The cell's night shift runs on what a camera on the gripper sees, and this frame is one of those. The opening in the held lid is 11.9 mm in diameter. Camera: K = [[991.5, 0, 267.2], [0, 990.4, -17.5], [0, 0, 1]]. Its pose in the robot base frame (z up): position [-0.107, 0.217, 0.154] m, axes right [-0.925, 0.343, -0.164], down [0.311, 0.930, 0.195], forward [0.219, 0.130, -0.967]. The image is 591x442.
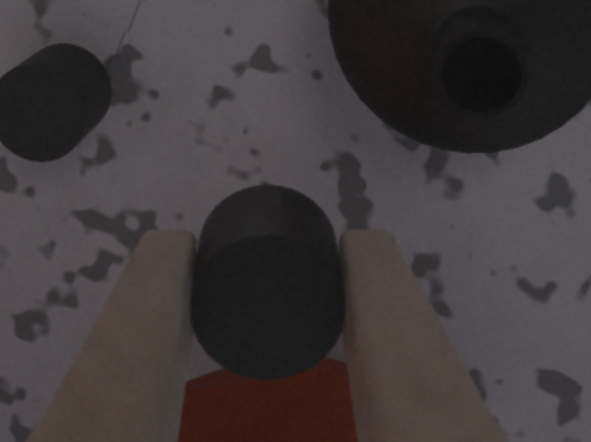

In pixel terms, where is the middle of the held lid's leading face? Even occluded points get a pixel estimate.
(267, 249)

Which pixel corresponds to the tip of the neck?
(481, 74)

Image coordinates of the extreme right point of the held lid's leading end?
(336, 258)

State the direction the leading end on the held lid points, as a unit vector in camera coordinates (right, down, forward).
[0.00, -0.18, 0.98]

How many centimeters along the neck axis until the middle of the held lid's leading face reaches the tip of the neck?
0.32 cm

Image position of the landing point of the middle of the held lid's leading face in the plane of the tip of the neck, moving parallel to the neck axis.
(272, 236)

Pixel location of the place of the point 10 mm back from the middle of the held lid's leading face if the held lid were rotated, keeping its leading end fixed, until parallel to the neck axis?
(252, 292)

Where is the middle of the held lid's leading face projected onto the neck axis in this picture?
(482, 83)

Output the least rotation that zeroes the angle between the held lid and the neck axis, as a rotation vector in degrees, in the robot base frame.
[2, 9, 0]

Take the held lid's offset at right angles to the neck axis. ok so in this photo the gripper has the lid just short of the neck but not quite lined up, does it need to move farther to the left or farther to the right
farther to the right

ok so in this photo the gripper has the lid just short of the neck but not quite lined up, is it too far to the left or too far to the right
too far to the left

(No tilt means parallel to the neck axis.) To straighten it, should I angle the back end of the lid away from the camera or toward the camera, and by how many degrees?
Away from the camera, 2 degrees

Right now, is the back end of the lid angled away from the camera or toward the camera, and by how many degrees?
Toward the camera, 2 degrees

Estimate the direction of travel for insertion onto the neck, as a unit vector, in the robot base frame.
[0.00, 0.00, -1.00]

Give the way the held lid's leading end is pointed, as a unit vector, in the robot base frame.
[0.16, -0.04, -0.99]

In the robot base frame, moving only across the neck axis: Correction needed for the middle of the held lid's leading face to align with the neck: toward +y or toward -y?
-y

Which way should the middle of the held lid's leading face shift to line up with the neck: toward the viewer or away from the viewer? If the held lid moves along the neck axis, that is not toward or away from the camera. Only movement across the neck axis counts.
Toward

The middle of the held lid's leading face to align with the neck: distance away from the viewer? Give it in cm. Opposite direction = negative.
-2.40

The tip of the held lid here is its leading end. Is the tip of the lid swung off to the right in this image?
No.

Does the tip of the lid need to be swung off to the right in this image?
Yes.

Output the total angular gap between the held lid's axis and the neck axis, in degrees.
9 deg
